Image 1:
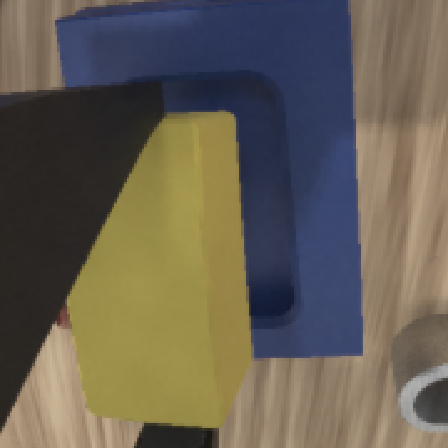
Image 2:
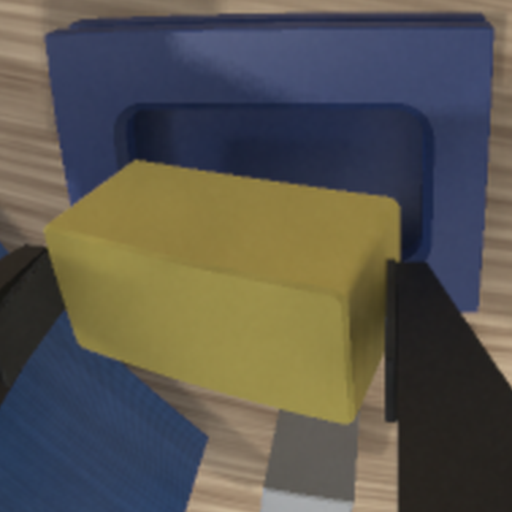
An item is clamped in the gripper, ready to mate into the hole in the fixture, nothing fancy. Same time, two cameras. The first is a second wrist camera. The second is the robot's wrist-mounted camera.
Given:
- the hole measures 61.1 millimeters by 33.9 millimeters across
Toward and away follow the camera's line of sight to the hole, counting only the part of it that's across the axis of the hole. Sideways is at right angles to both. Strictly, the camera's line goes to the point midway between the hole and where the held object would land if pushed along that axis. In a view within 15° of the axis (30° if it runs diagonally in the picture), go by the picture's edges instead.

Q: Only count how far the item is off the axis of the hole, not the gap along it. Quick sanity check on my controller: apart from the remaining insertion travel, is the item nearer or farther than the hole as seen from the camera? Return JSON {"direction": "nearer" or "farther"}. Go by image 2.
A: {"direction": "farther"}

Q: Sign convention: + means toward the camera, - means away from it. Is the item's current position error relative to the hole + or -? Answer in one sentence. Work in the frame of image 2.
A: The error is -.

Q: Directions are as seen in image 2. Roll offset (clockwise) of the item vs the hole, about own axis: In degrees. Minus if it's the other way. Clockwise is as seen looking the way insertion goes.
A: 0

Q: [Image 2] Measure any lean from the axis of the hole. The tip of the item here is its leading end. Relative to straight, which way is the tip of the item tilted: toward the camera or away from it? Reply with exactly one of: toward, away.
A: toward

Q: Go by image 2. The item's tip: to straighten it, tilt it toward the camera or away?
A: Away, by 10°.

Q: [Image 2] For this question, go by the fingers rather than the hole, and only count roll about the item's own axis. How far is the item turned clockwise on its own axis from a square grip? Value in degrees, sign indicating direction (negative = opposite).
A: -1

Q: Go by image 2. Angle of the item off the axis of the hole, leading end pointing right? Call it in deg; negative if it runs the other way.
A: +13
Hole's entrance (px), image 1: [209, 214]
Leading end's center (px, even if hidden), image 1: [181, 243]
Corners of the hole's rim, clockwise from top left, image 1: [115, 87], [272, 77], [295, 321], [161, 322]
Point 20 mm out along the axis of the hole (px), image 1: [192, 262]
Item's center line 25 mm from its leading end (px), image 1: [137, 281]
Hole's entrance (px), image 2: [270, 193]
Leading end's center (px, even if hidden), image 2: [259, 240]
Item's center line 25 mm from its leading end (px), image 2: [192, 320]
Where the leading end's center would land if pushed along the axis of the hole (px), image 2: [271, 209]
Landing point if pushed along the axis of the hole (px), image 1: [193, 214]
